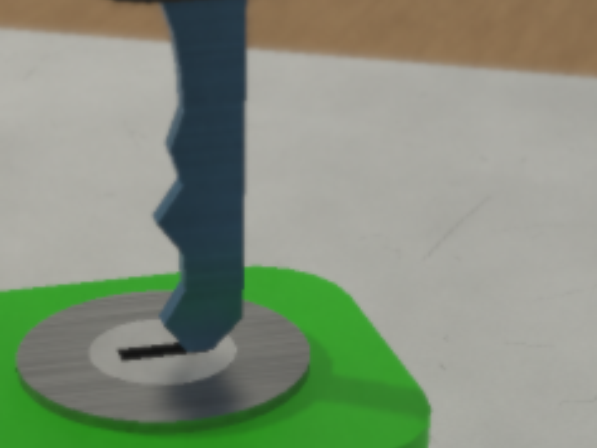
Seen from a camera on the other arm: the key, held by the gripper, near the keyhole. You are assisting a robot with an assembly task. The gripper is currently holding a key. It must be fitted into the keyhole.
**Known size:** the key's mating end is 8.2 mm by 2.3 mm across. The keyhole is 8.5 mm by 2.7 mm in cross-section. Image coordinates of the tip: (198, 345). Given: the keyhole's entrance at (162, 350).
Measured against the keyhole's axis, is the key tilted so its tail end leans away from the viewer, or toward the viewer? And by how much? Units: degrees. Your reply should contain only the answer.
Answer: 0.0 deg

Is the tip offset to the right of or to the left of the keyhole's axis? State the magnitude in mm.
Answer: Right, 3 mm

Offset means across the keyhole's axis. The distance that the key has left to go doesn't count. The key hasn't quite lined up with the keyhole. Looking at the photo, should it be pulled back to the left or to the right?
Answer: It should be pulled back to the left.

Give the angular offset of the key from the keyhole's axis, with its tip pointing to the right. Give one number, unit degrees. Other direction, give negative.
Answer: 0.0

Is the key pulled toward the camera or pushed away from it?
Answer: pulled

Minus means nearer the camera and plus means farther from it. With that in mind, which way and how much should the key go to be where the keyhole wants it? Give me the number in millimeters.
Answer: +1 mm

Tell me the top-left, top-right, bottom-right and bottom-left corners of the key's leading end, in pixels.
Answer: (182, 341), (207, 338), (213, 349), (188, 352)

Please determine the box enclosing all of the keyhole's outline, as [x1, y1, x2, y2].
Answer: [116, 340, 208, 361]

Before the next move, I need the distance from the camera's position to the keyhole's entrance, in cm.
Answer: 15.7 cm

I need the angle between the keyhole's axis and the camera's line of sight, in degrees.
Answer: 63.6 deg

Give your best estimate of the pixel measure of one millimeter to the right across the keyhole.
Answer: 10.4

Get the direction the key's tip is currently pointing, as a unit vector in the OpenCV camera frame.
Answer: [0.04, 0.86, 0.50]

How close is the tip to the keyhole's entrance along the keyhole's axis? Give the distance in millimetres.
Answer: 1 mm

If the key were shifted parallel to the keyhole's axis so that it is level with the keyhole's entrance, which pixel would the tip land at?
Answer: (198, 355)

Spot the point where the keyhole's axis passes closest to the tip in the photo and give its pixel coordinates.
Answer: (162, 340)
